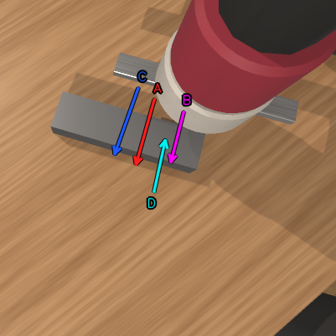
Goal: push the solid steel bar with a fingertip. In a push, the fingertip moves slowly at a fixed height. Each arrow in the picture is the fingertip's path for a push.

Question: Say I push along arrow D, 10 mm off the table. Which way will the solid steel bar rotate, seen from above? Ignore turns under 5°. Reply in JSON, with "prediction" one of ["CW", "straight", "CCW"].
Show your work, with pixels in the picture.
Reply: The push goes from (154, 191) to (165, 140).
In the picture, it goes mostly up.
The center of mass is at (126, 132).
The push's line passes right of the center of mass.
Pushing up, right of the center of mass, turns it counterclockwise.
Answer: {"prediction": "CCW"}
